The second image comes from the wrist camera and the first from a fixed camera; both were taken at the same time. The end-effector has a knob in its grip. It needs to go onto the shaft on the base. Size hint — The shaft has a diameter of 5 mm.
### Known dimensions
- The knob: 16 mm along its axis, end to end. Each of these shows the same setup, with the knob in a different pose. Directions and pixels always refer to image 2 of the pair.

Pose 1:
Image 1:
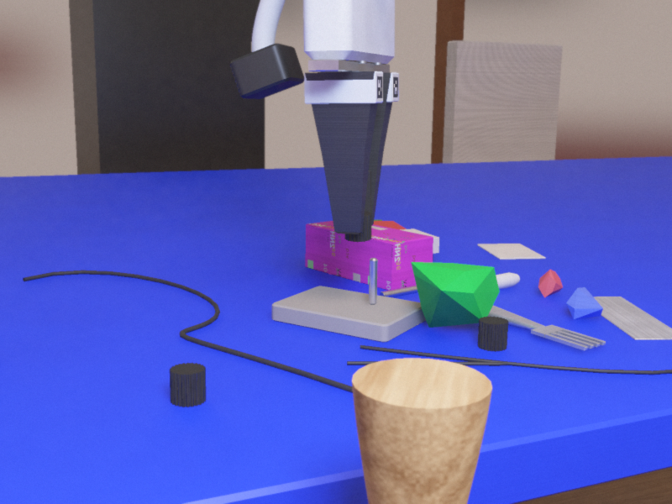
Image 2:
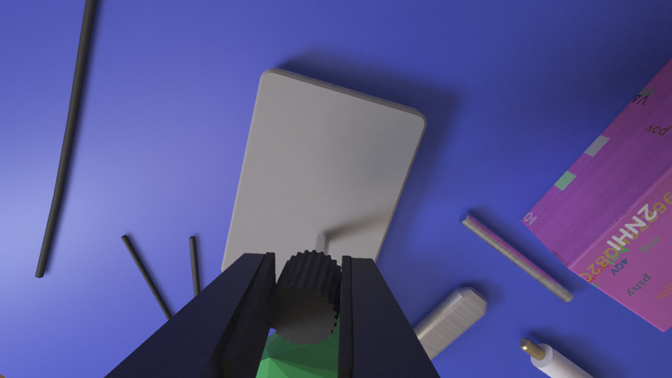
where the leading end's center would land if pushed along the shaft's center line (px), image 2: [316, 254]
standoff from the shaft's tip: 11.5 mm

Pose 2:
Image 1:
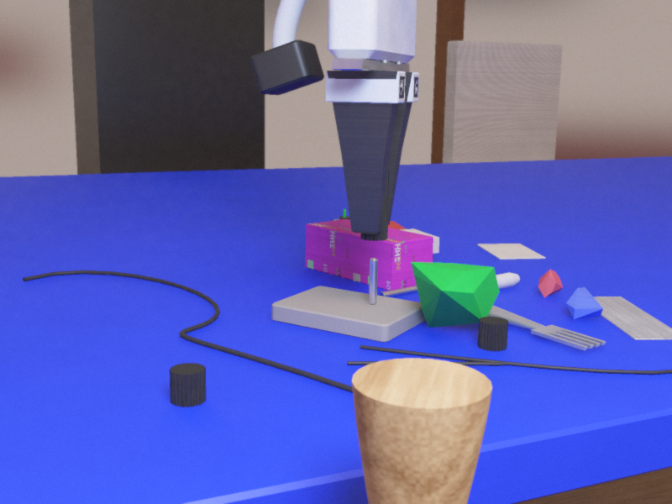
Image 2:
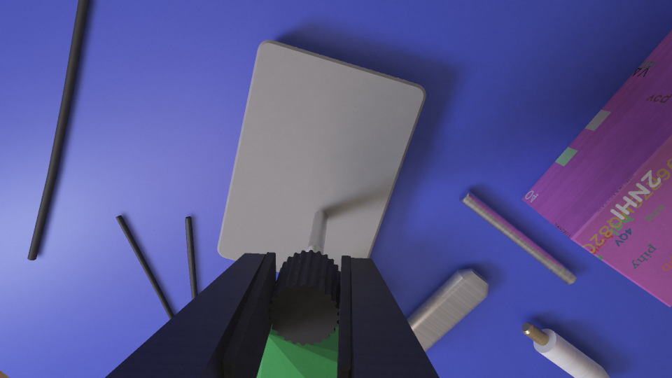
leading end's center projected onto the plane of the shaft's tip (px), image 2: [314, 254]
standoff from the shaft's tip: 12.2 mm

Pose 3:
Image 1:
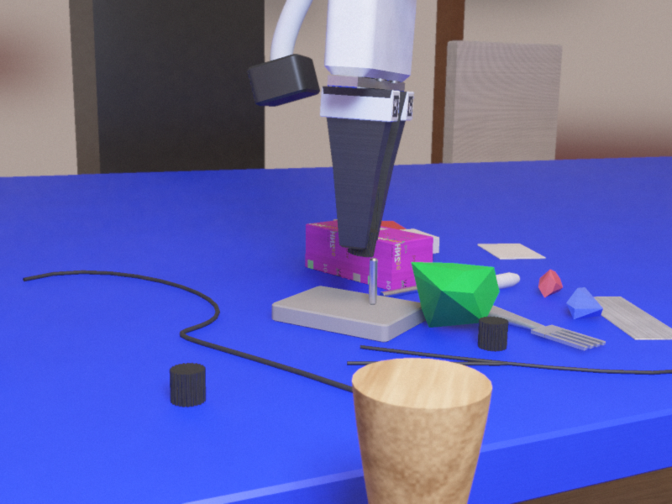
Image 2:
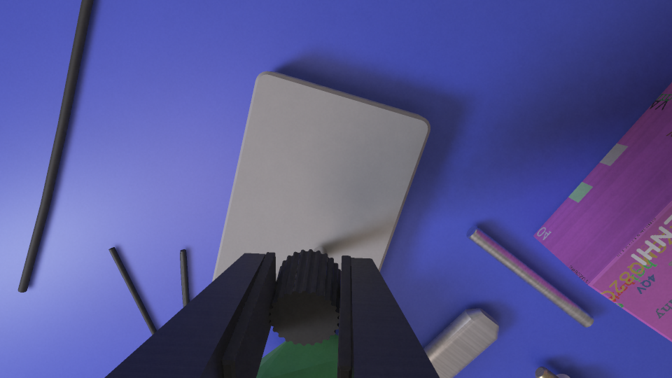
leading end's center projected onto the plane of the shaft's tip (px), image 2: [311, 271]
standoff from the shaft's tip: 2.2 mm

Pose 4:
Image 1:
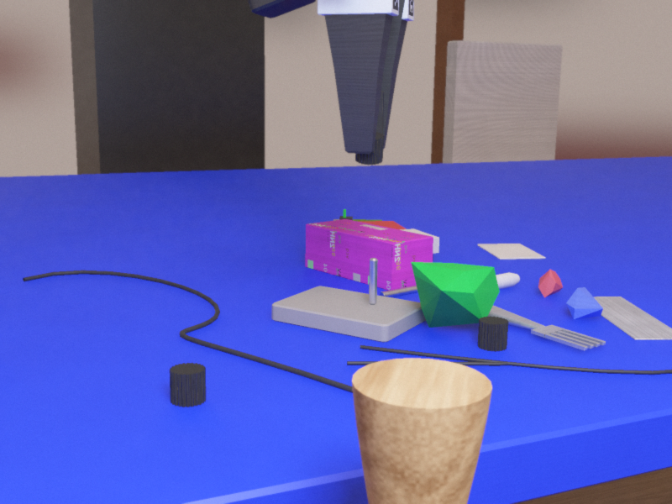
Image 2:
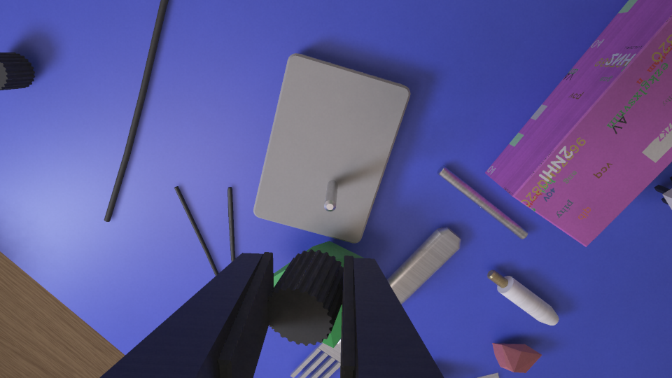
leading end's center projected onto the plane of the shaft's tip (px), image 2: [329, 197]
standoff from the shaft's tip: 59.0 mm

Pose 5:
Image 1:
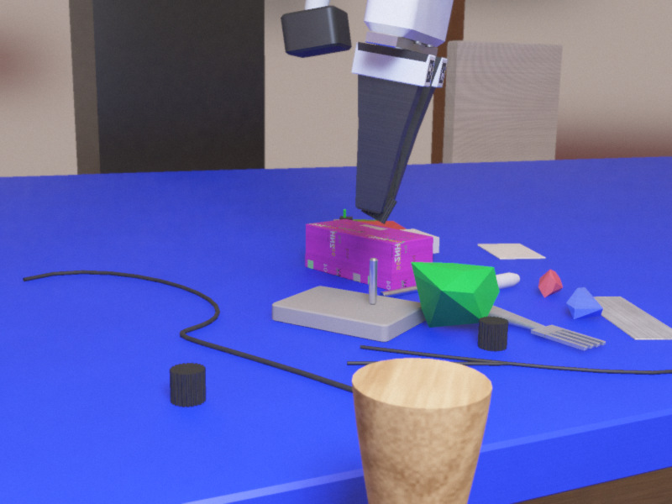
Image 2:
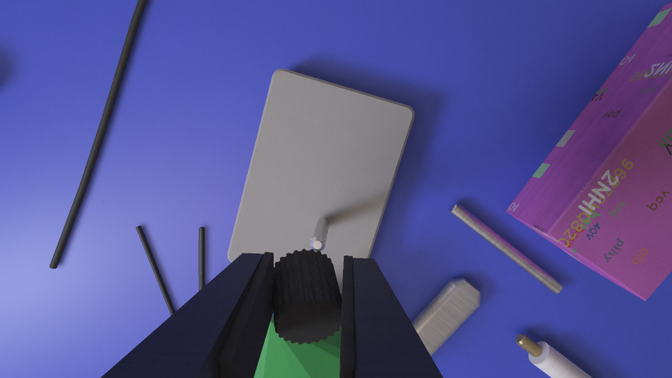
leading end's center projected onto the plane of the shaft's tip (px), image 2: [312, 242]
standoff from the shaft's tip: 25.2 mm

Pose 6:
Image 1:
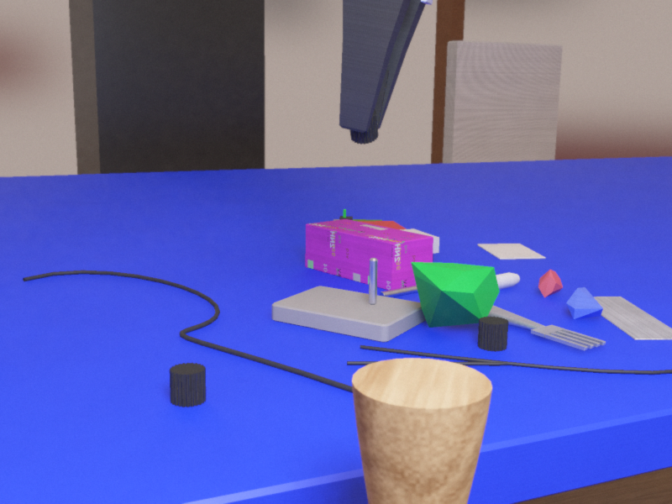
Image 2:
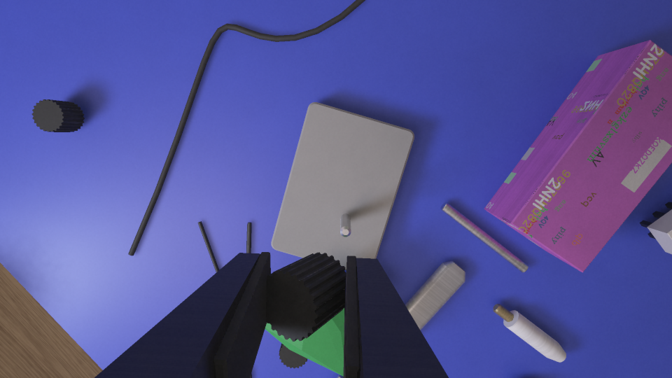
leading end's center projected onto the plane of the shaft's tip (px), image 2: [333, 219]
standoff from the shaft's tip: 73.2 mm
